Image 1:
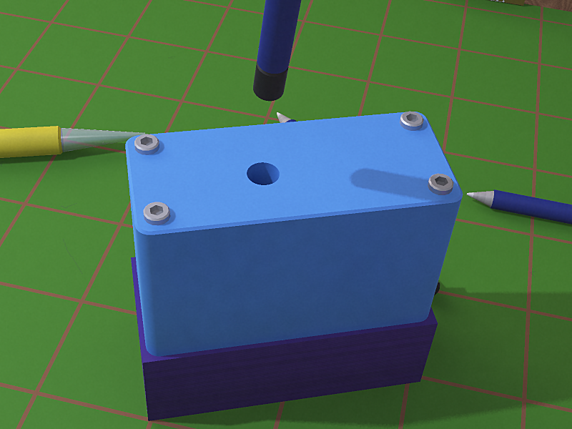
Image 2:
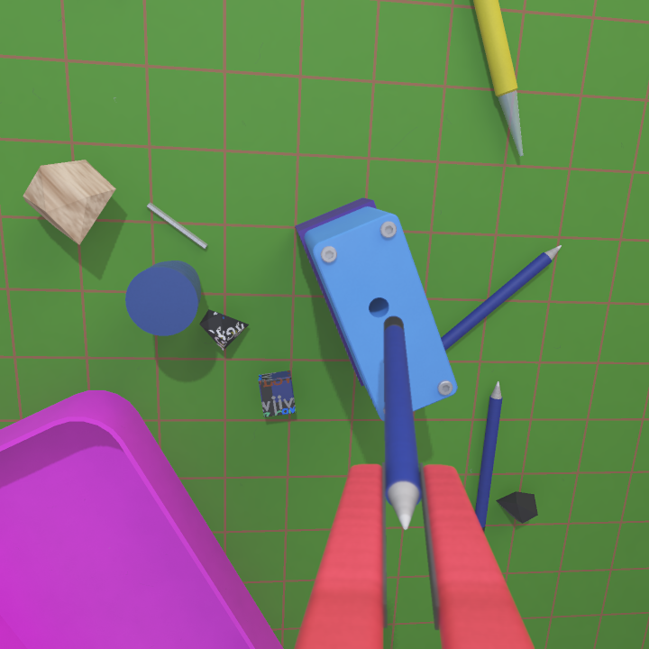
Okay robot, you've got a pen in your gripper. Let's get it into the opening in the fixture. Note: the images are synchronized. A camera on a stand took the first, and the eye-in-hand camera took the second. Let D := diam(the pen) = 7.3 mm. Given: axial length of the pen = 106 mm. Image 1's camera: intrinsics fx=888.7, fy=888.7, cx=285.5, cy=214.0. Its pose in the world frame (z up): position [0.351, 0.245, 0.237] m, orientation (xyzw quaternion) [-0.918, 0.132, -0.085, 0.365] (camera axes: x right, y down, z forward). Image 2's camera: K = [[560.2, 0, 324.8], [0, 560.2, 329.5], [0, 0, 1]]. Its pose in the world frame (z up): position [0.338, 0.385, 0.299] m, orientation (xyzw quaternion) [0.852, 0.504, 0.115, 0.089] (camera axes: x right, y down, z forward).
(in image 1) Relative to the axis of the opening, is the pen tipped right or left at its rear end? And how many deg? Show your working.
Leading end at x=268, y=91
20 mm back along its center line: x=278, y=32
If it were straight, that would be at x=272, y=18
The difference has a component of 6.5 px right
At about 4.63 px/mm, that's 6.5 / 4.63 = 1.4 mm
Its rear end leans asin(1.4 / 20) = 4° that way, so its leading end points left
=> right, 4°

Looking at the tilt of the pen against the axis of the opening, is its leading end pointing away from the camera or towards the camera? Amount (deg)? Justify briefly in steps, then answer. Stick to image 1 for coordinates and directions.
Leading end at x=268, y=91
20 mm back along its center line: x=278, y=32
If it were straight, that would be at x=272, y=18
The difference has a component of 11.1 px towards the camera
At about 2.65 px/mm, that's 11.1 / 2.65 = 4.2 mm
Its rear end leans asin(4.2 / 20) = 12° that way, so its leading end points away from the camera
=> away, 12°
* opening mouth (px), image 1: x=263, y=173
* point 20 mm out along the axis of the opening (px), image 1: x=266, y=112
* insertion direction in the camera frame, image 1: [-0.06, 0.69, 0.72]
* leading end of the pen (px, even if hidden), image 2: x=393, y=324
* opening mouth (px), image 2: x=378, y=307
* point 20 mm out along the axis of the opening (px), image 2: x=389, y=319
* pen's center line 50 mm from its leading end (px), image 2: x=397, y=388
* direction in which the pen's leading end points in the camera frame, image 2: [0.09, -0.36, 0.93]
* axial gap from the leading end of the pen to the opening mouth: 26.5 mm
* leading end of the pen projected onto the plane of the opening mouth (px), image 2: x=378, y=307
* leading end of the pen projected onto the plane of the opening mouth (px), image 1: x=263, y=173
